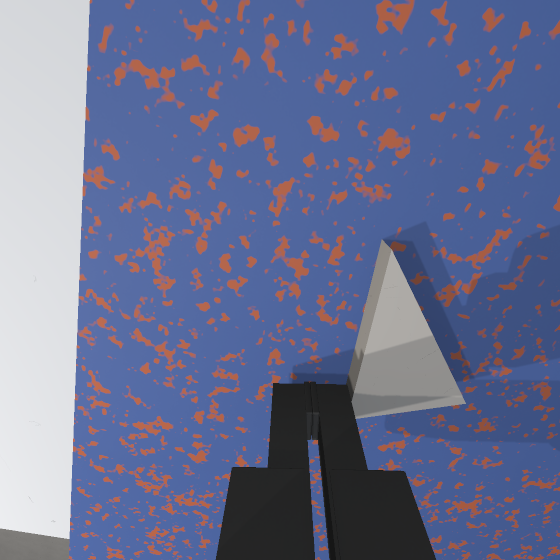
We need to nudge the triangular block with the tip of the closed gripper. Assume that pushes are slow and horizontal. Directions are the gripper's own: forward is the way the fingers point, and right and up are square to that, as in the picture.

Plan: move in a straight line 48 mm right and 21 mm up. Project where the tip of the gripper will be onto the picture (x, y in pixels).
(429, 354)

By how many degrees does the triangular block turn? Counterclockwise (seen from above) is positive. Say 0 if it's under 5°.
57

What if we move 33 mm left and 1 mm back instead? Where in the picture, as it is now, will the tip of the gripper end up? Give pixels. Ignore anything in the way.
(232, 394)

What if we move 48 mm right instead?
(421, 395)

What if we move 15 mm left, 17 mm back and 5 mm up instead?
(273, 414)

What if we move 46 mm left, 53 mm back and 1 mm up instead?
(159, 519)

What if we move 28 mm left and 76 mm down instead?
(250, 506)

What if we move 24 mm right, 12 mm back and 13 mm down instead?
(369, 440)

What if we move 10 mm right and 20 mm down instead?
(329, 428)
